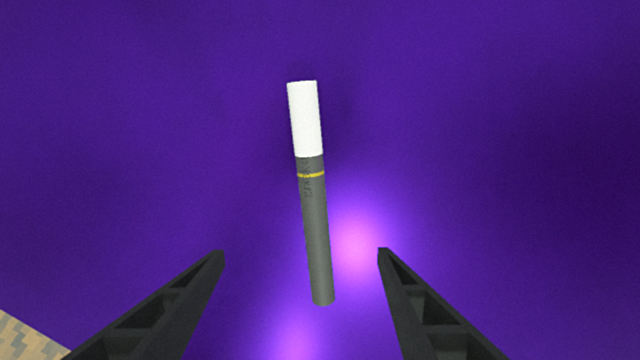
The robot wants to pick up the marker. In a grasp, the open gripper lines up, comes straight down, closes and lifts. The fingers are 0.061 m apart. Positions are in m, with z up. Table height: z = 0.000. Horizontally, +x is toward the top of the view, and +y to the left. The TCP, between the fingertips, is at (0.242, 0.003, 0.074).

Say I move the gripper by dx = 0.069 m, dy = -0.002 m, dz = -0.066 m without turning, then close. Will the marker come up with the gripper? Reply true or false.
true

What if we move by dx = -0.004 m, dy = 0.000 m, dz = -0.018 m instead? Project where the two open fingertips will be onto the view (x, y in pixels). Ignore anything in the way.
(237, 245) and (369, 243)

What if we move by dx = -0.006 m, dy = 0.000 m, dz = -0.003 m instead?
(228, 266) and (374, 264)

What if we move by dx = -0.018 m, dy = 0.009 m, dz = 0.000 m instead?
(205, 294) and (352, 292)

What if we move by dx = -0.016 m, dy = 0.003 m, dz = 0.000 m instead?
(221, 292) and (368, 290)
